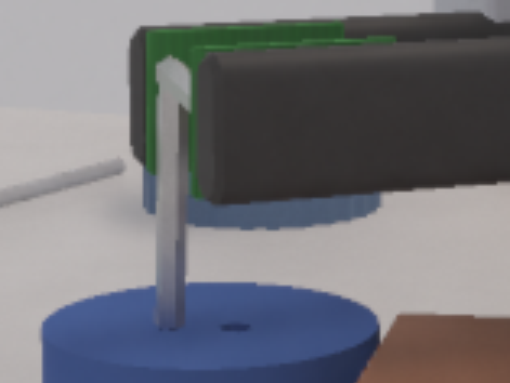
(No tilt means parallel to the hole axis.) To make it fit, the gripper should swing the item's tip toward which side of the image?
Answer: Right
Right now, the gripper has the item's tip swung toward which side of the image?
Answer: Left
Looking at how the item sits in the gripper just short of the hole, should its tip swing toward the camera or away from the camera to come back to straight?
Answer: Its tip should swing 8° toward the camera.
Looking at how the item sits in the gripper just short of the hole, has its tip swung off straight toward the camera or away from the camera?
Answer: Its tip has swung 8° away from the camera.
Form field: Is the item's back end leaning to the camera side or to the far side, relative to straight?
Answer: The back end leans 8° to the camera side.
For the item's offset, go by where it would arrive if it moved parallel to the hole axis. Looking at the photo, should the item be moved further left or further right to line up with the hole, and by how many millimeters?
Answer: Further right, 8.1 mm
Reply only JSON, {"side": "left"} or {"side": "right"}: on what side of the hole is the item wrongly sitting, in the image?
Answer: {"side": "left"}
